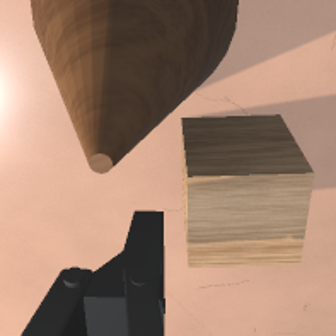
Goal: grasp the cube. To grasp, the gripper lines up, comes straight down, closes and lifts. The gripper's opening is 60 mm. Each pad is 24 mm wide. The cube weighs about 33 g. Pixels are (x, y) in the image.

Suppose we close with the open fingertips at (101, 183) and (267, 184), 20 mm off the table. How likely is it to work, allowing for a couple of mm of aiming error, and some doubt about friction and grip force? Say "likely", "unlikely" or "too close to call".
unlikely
